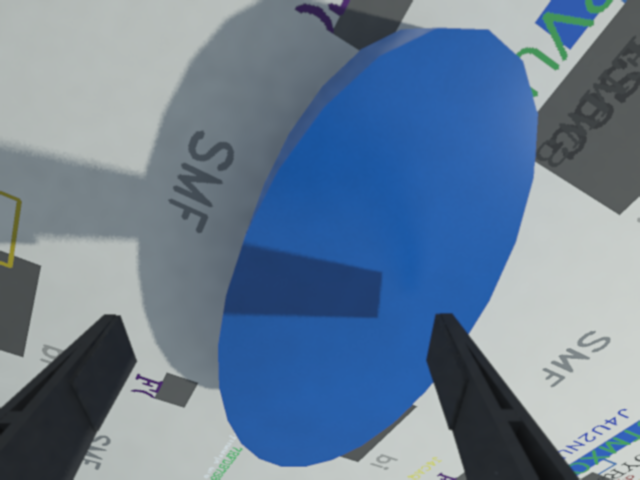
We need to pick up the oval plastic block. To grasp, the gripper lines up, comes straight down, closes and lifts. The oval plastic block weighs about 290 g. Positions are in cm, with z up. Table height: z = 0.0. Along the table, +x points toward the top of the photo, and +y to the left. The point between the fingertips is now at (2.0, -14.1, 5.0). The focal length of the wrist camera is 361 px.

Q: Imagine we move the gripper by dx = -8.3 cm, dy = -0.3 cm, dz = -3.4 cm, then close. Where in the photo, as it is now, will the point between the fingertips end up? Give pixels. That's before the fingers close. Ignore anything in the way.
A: (303, 417)

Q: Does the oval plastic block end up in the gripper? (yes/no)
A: no

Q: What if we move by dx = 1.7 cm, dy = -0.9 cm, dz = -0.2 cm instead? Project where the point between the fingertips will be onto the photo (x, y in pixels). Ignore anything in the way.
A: (315, 275)

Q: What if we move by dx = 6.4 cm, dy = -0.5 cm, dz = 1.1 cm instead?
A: (282, 46)

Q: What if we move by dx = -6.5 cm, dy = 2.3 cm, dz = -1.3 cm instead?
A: (232, 441)

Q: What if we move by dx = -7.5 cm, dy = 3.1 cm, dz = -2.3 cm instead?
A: (220, 430)

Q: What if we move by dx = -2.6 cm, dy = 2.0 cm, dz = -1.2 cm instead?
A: (224, 369)
